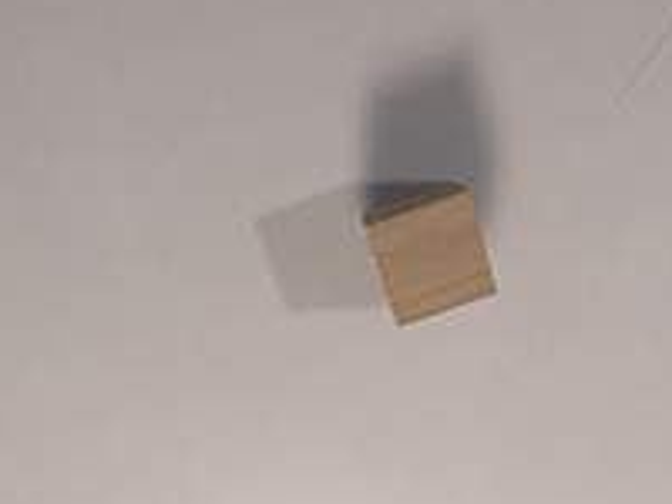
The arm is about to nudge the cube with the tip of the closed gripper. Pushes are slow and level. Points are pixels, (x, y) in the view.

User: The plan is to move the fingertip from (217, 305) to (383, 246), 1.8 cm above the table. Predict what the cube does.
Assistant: It slides, and turns clockwise by about 20° (seen from above).
